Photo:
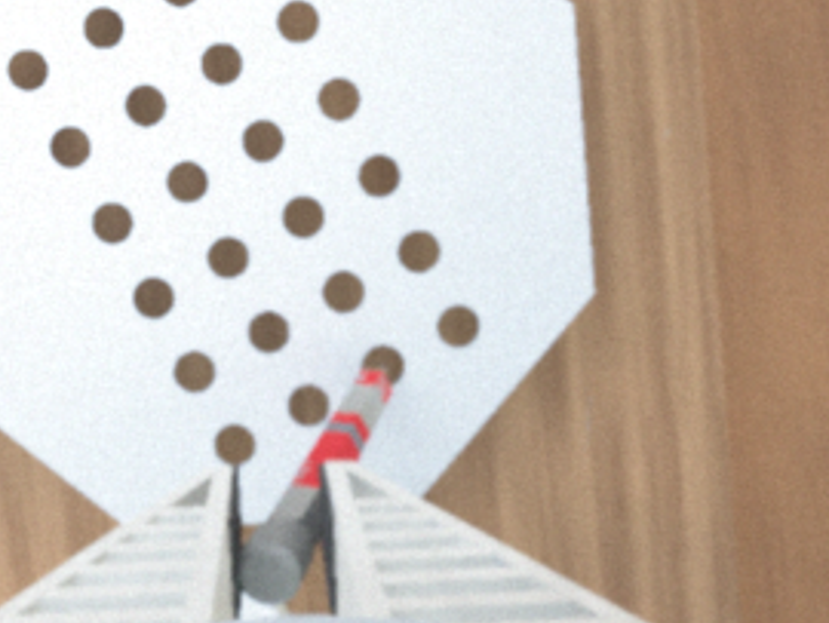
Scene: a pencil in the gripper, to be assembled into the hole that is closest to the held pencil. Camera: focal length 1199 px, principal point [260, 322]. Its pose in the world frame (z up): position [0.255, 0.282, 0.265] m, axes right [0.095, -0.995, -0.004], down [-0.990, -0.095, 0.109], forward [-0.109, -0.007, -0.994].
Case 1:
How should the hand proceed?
Tilt the pencil's tail end 13° right and 5° up in the image, pivoting on its leading end. Then push it straight in.
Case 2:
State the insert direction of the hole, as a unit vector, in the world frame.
[0.00, 0.00, -1.00]
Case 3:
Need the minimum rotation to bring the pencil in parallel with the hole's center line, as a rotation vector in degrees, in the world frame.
[13, 7, 0]
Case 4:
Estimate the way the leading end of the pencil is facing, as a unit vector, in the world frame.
[0.12, -0.22, -0.97]
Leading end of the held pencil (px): [383, 367]
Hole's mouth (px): [383, 366]
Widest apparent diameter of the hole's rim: 44 px
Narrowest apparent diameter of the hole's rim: 43 px
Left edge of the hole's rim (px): [361, 366]
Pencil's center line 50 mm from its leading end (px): [340, 443]
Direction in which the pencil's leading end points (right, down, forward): [0.23, -0.20, 0.95]
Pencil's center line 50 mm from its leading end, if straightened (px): [415, 415]
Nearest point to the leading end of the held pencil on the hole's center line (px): [383, 366]
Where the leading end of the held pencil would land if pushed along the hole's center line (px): [383, 367]
